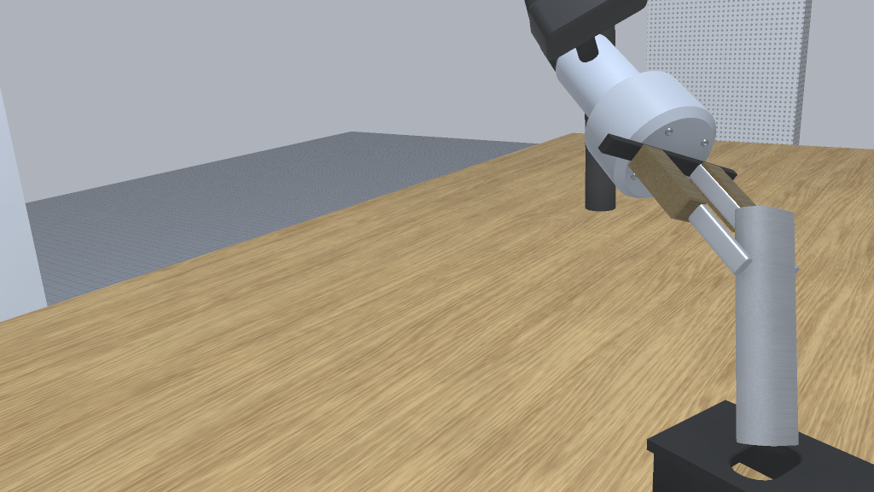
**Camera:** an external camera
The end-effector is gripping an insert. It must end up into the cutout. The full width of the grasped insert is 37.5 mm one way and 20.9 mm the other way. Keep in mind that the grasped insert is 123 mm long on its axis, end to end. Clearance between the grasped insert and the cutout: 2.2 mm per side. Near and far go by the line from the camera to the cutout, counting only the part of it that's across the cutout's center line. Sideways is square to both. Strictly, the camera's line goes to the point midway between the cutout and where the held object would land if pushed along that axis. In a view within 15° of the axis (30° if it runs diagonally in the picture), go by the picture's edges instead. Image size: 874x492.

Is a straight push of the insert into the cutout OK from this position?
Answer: No. Swing the insert's rear end 5.4 degrees right and 25.4 degrees to the near side, pivoting on its leading end. Move the insert 1.7 mm to the far side. Then push it straight in.
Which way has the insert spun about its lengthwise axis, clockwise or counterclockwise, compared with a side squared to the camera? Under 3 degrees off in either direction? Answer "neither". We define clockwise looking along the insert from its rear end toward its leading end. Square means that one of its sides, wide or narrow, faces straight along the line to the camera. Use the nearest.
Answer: Clockwise
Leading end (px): [767, 443]
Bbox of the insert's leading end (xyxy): [736, 440, 798, 446]
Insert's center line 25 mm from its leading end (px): [766, 394]
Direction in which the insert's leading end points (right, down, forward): [-0.05, 0.99, -0.14]
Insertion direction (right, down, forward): [0.05, 0.95, 0.29]
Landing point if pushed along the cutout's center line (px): [765, 461]
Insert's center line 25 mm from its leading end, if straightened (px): [771, 400]
